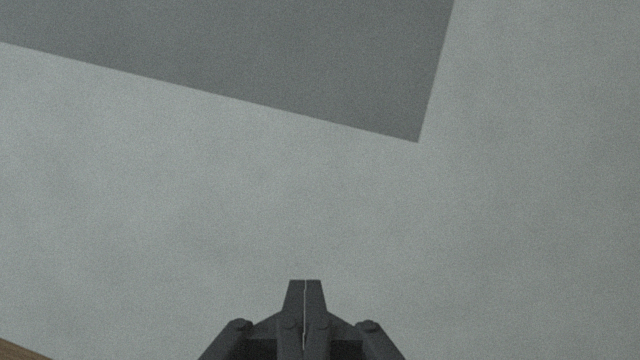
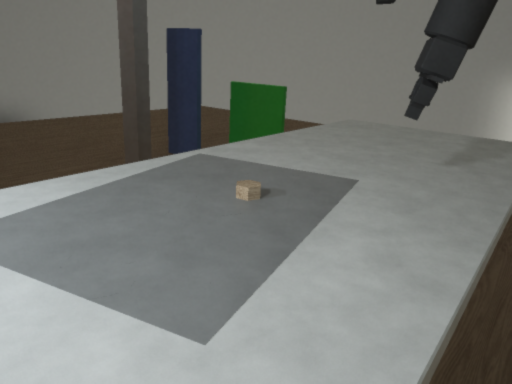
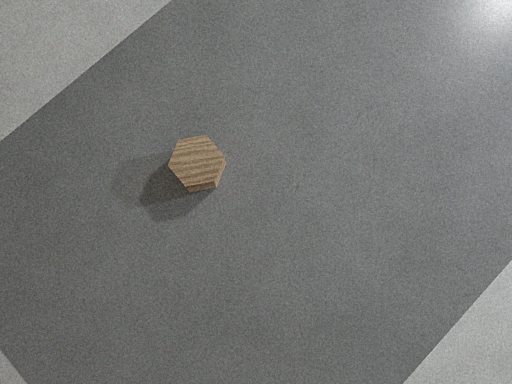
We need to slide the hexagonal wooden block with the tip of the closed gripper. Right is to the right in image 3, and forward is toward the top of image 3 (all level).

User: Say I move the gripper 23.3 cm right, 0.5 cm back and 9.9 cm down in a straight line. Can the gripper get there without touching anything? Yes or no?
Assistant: Yes
